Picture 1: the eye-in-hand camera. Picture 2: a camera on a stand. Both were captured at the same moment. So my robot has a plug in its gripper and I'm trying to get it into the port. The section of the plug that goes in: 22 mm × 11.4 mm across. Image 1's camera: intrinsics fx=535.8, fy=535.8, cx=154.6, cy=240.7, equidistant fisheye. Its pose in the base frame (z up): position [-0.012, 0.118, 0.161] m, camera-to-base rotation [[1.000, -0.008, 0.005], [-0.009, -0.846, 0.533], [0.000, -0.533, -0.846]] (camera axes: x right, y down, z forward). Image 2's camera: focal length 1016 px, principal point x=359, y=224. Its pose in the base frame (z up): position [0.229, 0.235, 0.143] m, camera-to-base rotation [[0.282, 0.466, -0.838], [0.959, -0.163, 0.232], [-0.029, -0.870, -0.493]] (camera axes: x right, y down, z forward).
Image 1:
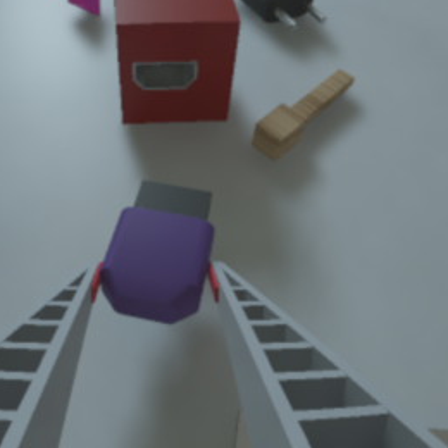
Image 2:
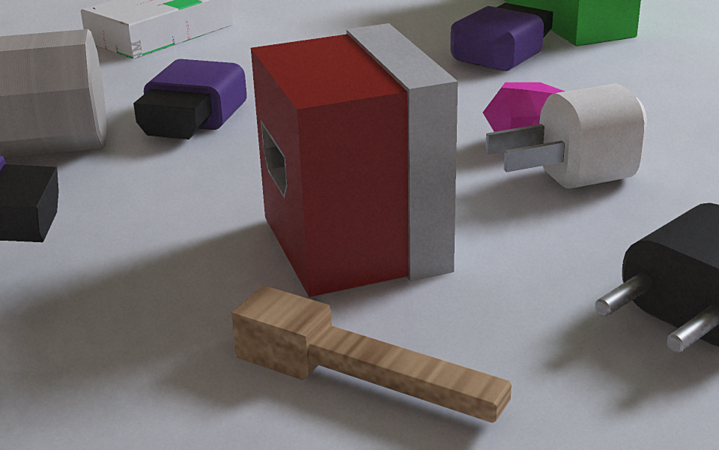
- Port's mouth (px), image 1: x=165, y=75

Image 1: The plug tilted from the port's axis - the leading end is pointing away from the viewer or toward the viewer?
Away

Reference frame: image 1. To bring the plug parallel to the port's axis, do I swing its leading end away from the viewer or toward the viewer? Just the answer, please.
Toward
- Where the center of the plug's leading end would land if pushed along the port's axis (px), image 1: x=164, y=79
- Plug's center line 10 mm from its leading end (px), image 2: x=7, y=204
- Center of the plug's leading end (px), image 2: x=49, y=207
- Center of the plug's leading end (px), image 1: x=176, y=198
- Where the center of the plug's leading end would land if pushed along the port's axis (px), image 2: x=274, y=167

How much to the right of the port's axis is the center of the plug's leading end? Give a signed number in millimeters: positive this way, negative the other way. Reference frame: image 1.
-0.3
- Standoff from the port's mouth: 57.5 mm

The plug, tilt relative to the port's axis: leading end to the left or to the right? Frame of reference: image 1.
Right
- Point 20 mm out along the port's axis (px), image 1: x=168, y=111
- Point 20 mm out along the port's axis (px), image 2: x=198, y=174

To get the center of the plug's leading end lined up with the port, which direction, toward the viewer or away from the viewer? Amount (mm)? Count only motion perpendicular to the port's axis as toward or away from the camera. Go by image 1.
Toward, 1.9 mm

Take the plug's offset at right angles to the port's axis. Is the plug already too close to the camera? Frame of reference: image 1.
No
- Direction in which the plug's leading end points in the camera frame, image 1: [0.23, -0.76, 0.61]
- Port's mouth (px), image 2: x=274, y=161
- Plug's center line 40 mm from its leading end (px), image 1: x=146, y=302
